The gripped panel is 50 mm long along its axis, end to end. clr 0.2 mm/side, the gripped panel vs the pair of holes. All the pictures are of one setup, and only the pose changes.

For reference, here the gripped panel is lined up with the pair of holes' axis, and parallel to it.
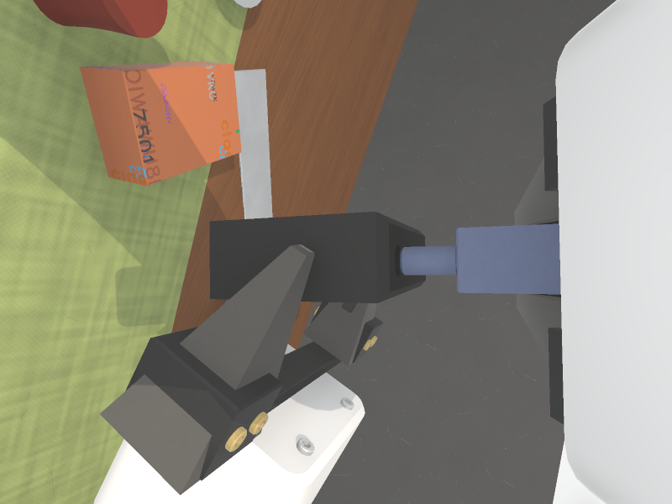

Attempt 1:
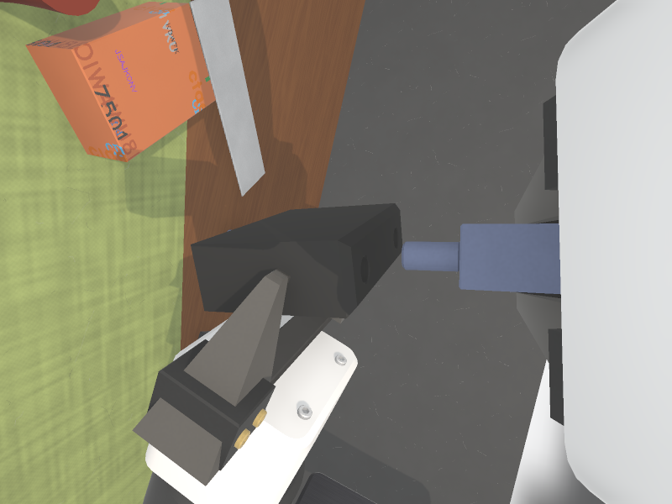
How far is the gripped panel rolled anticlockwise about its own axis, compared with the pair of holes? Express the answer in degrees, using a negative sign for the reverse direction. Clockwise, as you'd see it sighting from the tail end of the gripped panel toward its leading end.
-16
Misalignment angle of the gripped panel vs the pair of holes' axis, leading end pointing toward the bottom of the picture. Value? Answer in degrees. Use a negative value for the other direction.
-2
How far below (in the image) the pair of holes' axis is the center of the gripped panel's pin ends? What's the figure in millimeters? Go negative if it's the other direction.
+1.5
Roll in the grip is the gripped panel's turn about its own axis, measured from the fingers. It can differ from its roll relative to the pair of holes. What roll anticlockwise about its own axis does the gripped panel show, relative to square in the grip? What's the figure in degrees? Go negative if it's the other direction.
0
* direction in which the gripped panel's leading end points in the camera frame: [-0.95, -0.02, 0.33]
